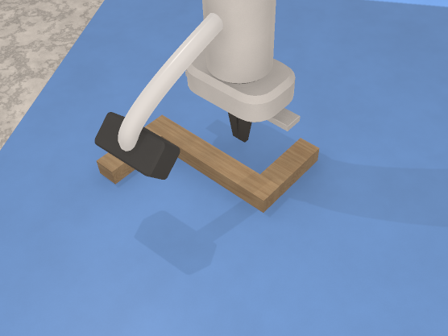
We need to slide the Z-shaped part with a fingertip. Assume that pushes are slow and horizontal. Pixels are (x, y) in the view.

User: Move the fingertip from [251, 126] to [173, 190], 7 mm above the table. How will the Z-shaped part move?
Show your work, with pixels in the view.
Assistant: In the view, it goes mostly left.
The center of mass is at [209, 160].
The push's line passes through the center of mass.
Pushing left, through the center of mass, slides it with almost no turn.
Answer: It slides along with almost no turn.
